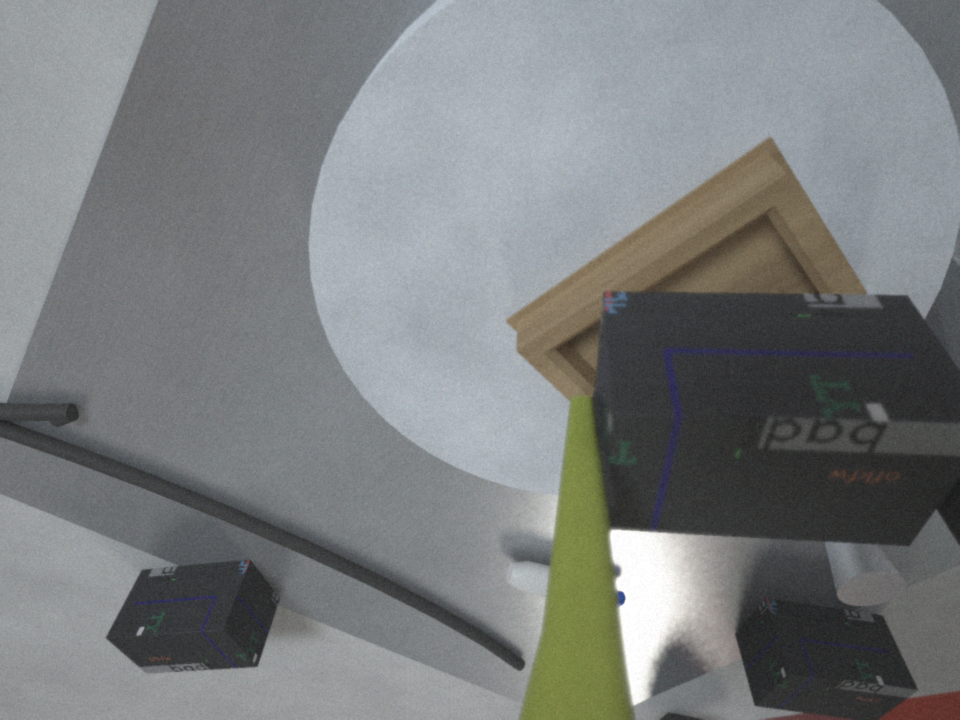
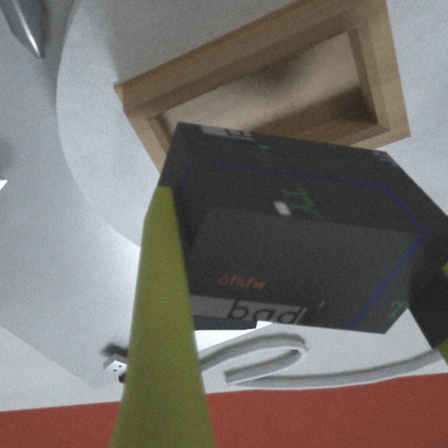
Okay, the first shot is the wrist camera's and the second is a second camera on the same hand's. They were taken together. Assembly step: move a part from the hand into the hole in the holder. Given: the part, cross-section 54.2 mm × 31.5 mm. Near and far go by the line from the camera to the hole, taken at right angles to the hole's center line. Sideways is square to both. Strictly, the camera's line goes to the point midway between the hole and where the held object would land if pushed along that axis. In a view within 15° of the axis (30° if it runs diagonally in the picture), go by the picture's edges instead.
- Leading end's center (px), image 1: [733, 355]
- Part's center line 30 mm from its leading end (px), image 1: [768, 473]
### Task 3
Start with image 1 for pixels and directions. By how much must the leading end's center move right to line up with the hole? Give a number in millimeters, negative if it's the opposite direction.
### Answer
-6.8
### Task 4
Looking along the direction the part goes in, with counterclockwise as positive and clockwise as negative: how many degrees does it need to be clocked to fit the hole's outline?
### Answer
39°
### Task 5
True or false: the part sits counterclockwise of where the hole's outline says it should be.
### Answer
False.
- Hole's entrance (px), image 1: [690, 336]
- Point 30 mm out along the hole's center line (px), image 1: [722, 427]
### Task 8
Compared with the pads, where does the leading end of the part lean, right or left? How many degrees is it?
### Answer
Right, 3 deg
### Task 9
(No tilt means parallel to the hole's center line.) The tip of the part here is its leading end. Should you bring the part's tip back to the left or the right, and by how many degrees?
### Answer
The left, 4°
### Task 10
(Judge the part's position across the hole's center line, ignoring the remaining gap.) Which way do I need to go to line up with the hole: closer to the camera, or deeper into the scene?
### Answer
Deeper into the scene.
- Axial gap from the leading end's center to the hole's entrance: 18.3 mm
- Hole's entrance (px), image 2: [267, 124]
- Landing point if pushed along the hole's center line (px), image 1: [712, 305]
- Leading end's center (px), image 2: [259, 186]
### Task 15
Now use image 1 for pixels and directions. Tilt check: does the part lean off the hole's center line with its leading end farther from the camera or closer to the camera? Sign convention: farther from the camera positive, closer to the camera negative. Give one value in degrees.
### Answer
-1
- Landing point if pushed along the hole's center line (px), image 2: [244, 147]
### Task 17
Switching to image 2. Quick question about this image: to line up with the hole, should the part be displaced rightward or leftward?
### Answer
It should be displaced rightward.
